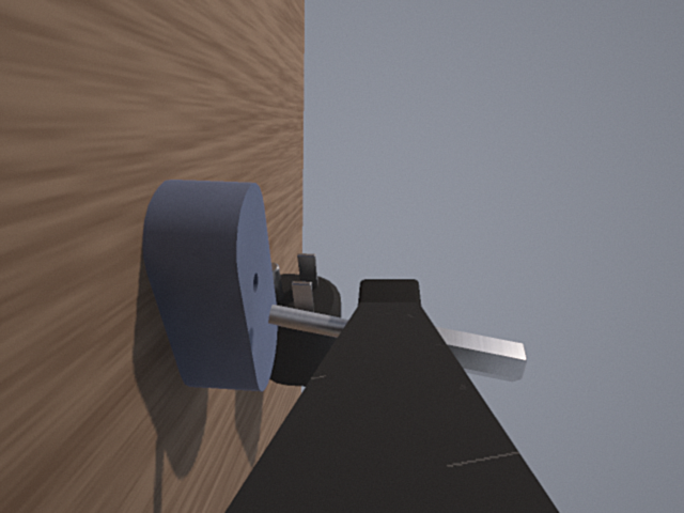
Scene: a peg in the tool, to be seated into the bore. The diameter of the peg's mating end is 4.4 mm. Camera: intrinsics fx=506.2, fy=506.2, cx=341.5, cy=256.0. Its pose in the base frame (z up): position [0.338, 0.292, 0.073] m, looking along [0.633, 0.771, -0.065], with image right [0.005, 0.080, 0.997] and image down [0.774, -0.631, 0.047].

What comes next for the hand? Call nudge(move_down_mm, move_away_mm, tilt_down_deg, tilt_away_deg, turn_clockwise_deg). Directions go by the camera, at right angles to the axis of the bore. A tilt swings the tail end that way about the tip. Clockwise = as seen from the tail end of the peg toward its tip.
nudge(-6.9, 1.4, -8, -5, 0)
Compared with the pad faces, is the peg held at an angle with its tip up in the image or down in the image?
up
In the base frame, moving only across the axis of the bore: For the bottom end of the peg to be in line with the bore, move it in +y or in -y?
+y
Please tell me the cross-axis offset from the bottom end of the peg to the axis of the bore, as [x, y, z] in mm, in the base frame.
[-4.0, 5.8, 0.0]
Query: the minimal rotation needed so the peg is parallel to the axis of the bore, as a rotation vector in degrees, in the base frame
[-2, -9, 0]
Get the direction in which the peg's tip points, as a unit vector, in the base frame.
[-0.16, 0.04, -0.99]
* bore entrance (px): [255, 282]
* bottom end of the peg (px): [270, 314]
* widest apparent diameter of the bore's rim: 20 px
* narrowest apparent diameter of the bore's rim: 5 px
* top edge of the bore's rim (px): [256, 272]
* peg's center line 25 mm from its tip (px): [379, 335]
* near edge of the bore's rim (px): [253, 282]
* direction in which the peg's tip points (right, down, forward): [-0.98, -0.20, -0.01]
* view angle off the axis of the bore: 77°
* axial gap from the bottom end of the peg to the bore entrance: 4.2 mm
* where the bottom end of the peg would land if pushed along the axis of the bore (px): [252, 313]
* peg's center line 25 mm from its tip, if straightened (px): [381, 320]
